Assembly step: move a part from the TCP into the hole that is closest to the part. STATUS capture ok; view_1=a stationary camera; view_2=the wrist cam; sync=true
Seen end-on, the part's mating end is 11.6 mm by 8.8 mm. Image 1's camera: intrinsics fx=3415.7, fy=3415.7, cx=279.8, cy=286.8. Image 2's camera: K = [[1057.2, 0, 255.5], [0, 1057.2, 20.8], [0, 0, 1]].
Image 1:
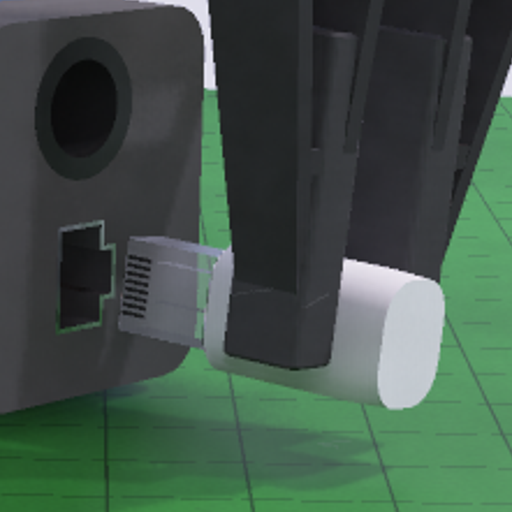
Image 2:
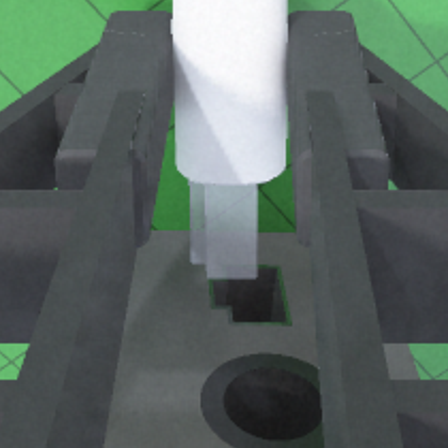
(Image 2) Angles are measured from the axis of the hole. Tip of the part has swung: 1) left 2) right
2
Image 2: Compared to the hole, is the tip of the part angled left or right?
Right.
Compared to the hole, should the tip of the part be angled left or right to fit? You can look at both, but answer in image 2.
Left.
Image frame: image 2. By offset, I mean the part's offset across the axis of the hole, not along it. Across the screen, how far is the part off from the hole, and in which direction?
3.8 mm to the left
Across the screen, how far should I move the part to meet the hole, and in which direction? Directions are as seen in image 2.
3.8 mm to the right
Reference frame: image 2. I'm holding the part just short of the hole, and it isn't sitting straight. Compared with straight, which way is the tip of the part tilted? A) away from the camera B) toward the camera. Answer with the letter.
B
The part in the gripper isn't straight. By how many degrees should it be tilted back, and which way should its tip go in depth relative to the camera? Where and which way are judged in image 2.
1.6°, tip away from the camera
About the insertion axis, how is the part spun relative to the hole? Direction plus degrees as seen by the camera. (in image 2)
CW 6.0°
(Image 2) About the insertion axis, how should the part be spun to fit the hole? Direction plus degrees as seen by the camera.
CCW 6.0°
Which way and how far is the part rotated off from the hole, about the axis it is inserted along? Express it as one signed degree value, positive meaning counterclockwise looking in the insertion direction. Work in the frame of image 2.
-6.0°
